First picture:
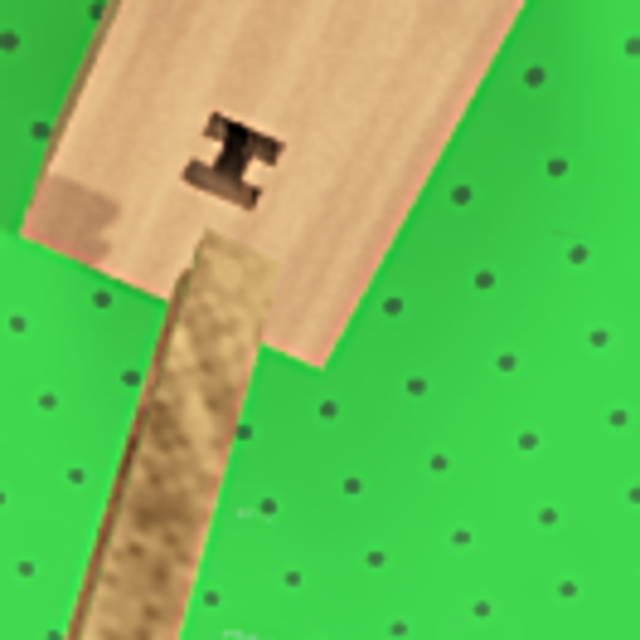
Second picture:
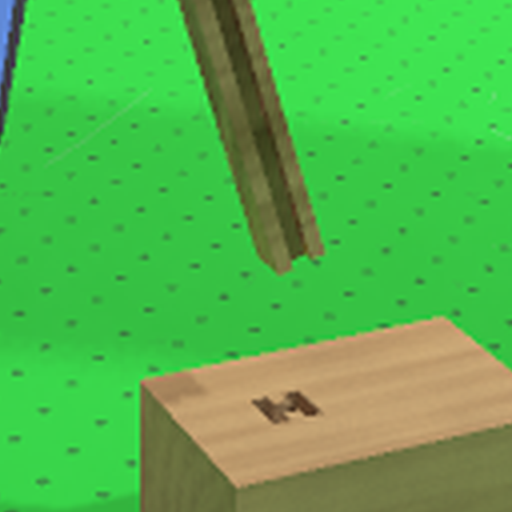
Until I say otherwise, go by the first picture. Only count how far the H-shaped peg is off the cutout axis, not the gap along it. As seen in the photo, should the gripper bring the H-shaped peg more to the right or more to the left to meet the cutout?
It should bring it more to the left.

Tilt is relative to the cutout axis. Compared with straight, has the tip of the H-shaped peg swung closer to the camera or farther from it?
closer

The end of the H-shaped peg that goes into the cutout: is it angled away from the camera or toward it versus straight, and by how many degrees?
Toward the camera, 16°

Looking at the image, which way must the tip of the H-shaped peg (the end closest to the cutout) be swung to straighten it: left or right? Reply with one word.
left
